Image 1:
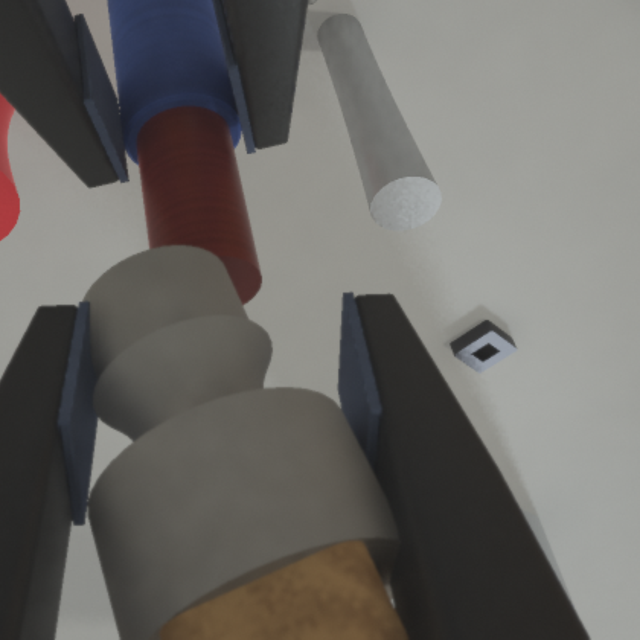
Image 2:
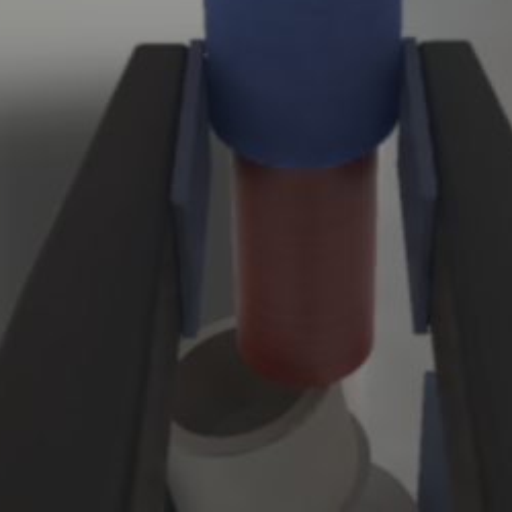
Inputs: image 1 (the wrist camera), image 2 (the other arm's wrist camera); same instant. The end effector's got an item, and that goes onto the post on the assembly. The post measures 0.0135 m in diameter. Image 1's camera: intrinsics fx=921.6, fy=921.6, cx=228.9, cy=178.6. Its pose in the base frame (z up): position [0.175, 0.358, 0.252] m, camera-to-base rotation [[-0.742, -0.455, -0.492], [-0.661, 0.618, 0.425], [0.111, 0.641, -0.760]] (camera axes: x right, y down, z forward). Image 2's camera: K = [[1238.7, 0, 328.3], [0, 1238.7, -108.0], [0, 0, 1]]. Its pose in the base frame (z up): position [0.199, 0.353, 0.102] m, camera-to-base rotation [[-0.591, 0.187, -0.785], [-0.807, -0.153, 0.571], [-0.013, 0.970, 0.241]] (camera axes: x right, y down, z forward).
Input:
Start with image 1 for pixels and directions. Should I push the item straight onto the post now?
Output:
Not yet. Swing the item's rear end 11 deg left and 4 deg away from the camera, pivoting on its leading end. Shift the item 6.7 mm right and 2.7 mm away from the camera. Then guide it straight on.

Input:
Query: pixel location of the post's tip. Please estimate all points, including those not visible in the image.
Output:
(209, 288)

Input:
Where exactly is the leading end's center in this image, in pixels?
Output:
(154, 298)

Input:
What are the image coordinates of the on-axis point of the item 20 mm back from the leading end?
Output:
(208, 439)

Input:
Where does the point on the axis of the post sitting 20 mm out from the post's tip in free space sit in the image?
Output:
(234, 438)

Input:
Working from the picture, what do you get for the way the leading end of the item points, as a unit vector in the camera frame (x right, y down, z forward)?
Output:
[-0.34, -0.66, 0.67]

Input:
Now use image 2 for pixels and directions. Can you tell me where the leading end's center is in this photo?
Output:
(239, 377)

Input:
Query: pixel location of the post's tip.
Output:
(305, 334)

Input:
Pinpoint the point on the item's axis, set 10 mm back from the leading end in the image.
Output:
(261, 456)

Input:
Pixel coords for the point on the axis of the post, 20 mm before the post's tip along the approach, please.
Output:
(306, 482)

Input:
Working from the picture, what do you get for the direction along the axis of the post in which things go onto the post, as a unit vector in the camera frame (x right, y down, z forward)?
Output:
[0.00, -0.91, -0.41]

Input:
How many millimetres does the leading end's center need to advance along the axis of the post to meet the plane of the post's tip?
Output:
1.9 mm

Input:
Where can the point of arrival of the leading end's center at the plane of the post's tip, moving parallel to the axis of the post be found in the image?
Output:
(238, 362)

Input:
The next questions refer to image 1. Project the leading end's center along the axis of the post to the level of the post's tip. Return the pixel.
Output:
(152, 284)

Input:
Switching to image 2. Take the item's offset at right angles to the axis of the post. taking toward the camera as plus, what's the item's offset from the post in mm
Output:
+3.3 mm

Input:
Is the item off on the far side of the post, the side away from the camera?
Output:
No
